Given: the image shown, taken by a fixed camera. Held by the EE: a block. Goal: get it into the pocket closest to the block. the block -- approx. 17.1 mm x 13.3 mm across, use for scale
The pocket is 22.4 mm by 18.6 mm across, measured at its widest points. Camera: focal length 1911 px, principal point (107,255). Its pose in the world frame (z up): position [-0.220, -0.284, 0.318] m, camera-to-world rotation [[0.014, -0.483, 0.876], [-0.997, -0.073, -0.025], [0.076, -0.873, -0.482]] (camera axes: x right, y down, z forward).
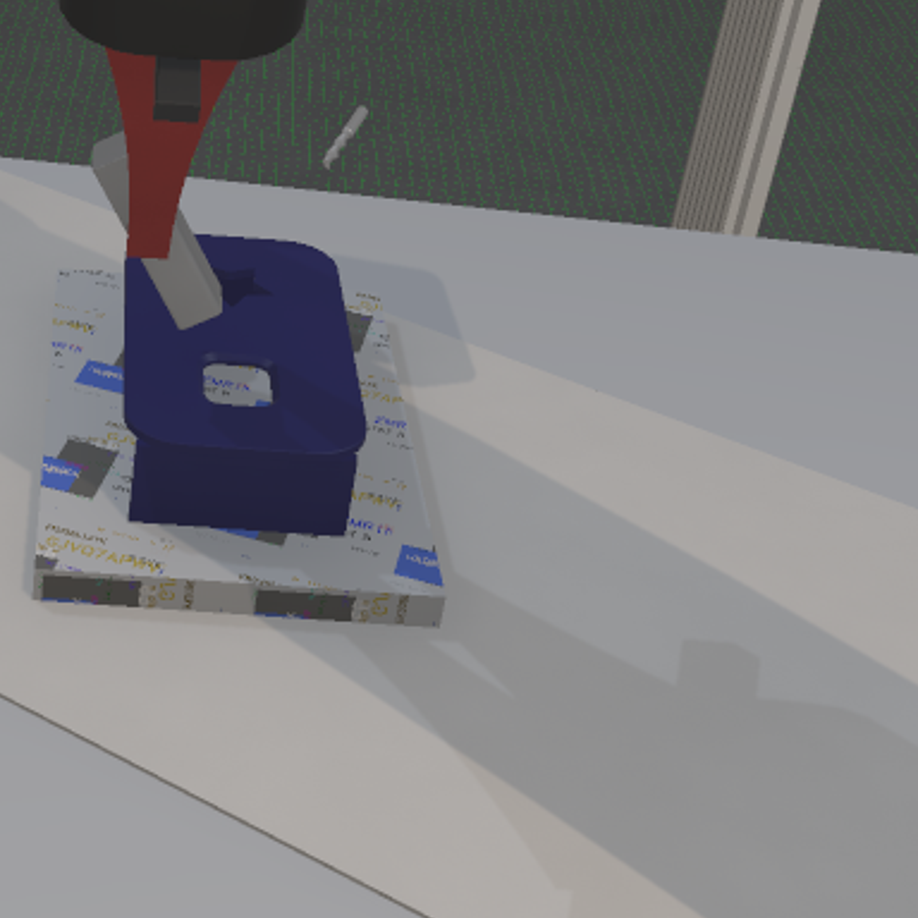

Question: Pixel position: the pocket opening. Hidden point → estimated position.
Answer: (238,378)
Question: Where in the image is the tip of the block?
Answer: (200,307)
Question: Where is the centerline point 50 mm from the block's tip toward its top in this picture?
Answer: (120,158)
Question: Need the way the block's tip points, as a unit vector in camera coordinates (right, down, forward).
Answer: [0.44, 0.80, 0.41]
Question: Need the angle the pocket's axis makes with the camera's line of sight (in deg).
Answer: 58°
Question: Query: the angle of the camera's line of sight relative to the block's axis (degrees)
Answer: 63°
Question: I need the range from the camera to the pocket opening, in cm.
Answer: 52.7 cm
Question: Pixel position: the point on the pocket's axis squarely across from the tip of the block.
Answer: (244,330)
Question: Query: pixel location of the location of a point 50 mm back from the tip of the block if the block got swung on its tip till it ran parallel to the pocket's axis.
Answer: (219,143)
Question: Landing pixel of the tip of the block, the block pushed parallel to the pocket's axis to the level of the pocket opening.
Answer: (194,355)
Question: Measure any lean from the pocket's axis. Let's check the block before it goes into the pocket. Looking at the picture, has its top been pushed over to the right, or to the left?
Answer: Left
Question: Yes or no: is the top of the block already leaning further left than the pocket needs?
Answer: yes
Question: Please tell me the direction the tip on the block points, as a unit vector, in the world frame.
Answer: [-0.02, -0.51, -0.86]
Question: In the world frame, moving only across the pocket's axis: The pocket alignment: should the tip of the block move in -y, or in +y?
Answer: -y
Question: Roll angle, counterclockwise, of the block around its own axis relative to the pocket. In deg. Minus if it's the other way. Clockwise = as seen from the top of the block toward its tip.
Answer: 0
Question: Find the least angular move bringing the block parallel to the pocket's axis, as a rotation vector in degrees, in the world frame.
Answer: [31, -1, 0]
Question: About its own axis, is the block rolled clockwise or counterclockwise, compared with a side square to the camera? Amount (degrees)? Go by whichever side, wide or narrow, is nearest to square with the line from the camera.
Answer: clockwise, 12°
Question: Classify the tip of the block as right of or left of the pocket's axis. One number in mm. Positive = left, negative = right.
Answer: +12.8
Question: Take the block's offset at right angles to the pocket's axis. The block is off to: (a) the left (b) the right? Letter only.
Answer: a
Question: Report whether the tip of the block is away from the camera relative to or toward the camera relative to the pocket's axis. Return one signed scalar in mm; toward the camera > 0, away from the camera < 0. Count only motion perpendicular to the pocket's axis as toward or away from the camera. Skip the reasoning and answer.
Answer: -9.2
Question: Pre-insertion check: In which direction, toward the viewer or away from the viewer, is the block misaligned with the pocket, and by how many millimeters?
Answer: Away from the viewer, 9.2 mm
